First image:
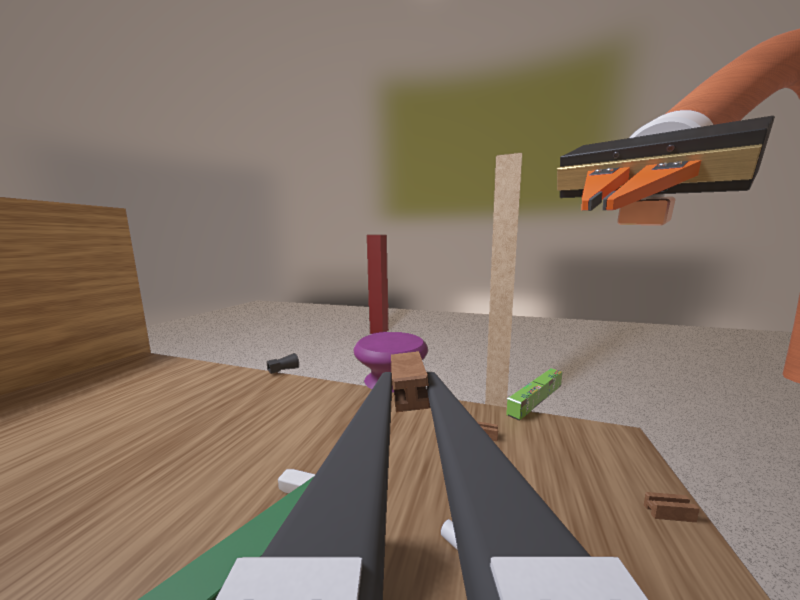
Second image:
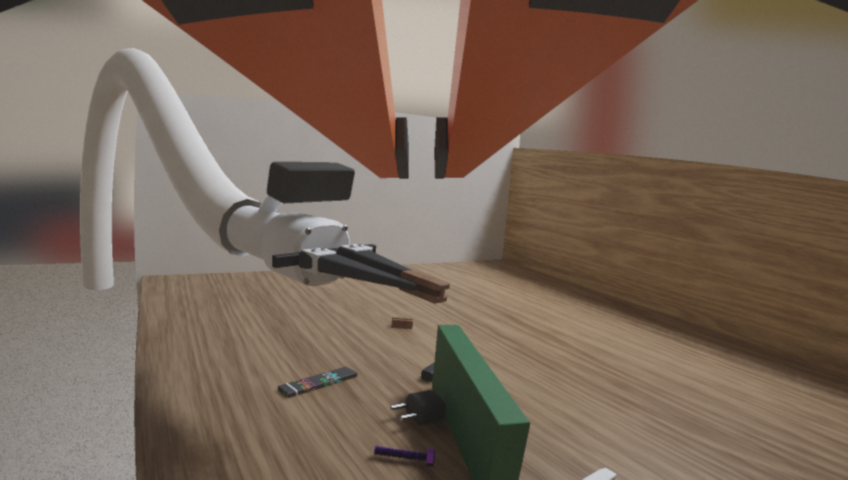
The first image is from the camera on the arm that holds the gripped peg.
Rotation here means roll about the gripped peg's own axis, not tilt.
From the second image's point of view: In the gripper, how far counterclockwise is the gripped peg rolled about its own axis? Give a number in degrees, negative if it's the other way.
-5
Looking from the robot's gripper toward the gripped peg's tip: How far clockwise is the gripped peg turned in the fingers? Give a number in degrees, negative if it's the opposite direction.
-5
